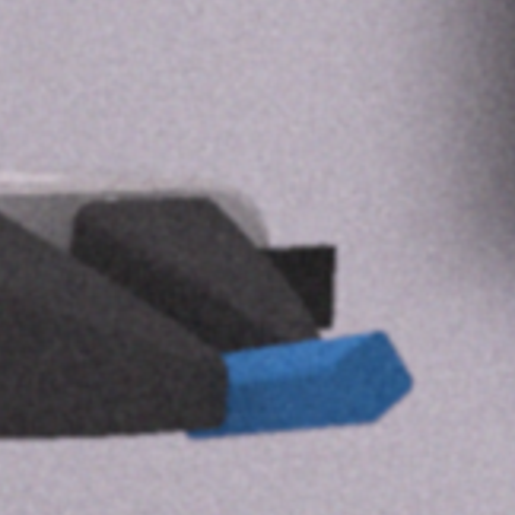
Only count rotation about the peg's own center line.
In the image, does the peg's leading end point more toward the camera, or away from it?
toward
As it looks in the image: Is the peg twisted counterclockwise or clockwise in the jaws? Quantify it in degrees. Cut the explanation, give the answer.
counterclockwise, 30°
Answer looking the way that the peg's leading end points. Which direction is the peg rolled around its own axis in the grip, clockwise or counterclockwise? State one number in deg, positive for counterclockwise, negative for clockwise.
-30
